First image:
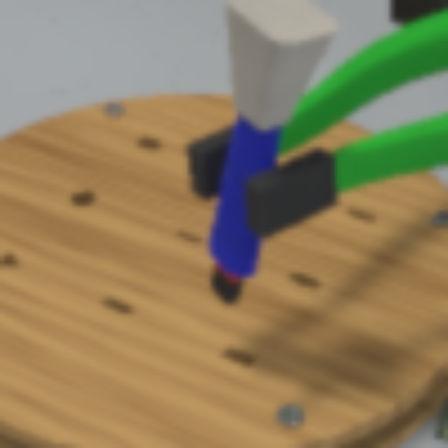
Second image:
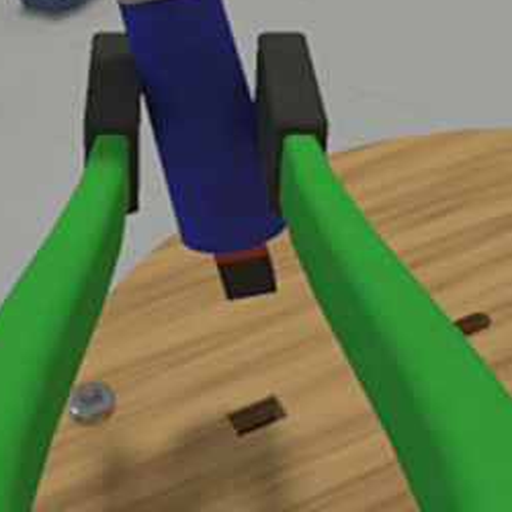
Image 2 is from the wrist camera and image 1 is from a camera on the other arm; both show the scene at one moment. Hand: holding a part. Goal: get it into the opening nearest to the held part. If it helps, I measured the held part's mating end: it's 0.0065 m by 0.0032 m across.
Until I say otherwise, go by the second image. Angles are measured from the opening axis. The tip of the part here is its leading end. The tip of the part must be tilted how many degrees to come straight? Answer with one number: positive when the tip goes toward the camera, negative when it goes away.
+4°

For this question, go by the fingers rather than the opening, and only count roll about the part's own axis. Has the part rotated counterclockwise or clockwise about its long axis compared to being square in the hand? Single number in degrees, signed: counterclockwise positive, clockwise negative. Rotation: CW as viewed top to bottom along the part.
1

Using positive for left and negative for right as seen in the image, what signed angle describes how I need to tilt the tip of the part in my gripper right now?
8°

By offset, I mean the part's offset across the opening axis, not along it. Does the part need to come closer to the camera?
Yes.

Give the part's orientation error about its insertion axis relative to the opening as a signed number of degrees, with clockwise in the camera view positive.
22°
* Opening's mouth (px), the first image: (238, 356)
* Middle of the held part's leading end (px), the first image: (224, 294)
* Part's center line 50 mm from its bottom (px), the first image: (262, 103)
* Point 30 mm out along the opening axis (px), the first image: (240, 250)
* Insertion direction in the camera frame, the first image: [0.02, 0.76, 0.65]
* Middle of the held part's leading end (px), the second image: (251, 287)
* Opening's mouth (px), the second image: (257, 414)
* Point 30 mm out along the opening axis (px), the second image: (245, 246)
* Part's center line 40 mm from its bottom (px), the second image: (180, 39)
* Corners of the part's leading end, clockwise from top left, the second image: (225, 282), (275, 273), (278, 293), (227, 302)
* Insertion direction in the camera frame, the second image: [0.10, 0.86, 0.51]
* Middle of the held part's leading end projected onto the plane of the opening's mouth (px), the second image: (258, 391)
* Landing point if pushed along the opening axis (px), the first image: (223, 361)
